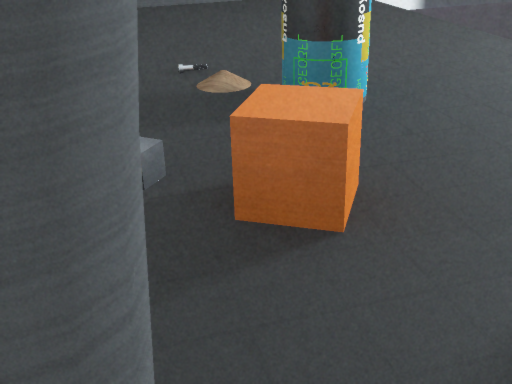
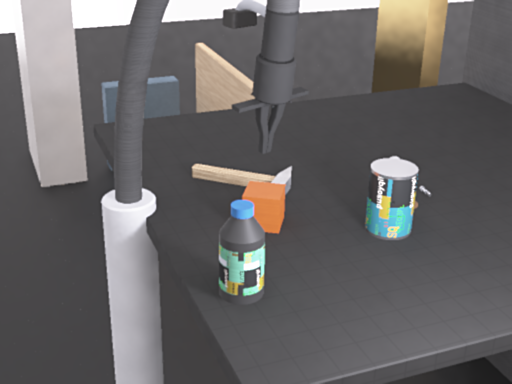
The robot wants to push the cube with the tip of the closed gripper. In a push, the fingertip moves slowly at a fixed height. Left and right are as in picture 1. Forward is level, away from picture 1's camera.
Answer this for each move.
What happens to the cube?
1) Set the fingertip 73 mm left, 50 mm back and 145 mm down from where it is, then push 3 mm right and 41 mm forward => It slides along with almost no turn.
